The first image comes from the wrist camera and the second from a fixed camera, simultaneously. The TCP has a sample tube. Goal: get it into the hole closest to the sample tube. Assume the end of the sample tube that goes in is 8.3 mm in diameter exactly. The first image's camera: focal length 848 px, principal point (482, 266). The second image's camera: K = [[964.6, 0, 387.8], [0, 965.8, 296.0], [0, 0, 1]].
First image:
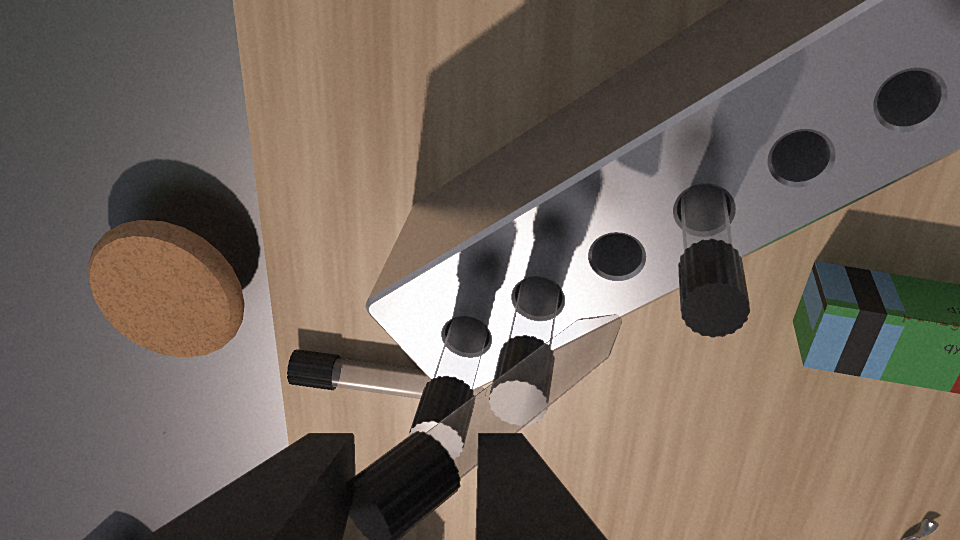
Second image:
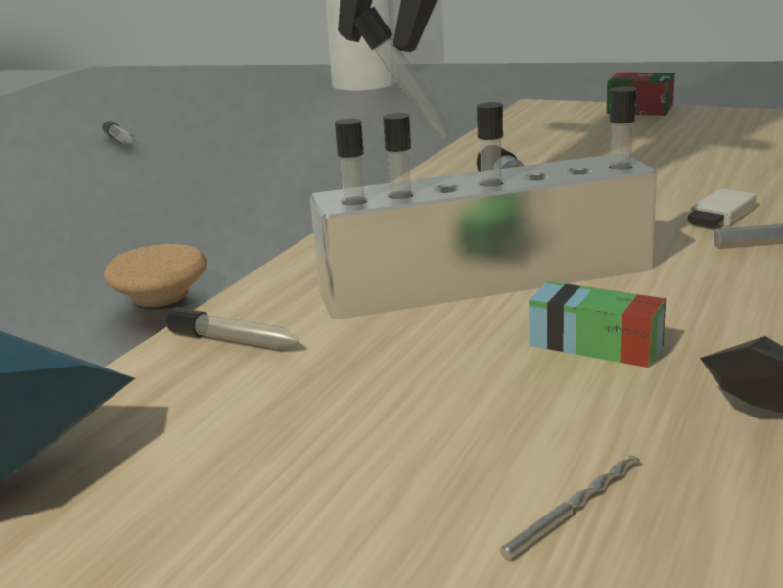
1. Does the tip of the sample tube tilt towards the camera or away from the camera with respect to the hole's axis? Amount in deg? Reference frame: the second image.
Towards, 12°

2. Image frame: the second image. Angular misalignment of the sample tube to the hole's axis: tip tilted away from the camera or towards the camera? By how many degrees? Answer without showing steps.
Towards, 12°

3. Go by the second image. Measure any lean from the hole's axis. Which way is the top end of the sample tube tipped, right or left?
It's tipped left.

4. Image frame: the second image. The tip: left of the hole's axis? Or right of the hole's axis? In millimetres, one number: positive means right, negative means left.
+1
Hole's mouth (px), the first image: (616, 257)
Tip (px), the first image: (617, 319)
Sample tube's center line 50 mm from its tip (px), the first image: (403, 486)
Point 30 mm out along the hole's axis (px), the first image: (611, 353)
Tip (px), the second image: (446, 137)
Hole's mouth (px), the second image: (446, 188)
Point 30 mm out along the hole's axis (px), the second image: (443, 114)
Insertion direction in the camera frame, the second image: [0.06, 0.92, 0.40]
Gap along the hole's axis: 21 mm
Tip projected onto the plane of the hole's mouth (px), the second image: (448, 188)
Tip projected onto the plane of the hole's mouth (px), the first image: (620, 255)
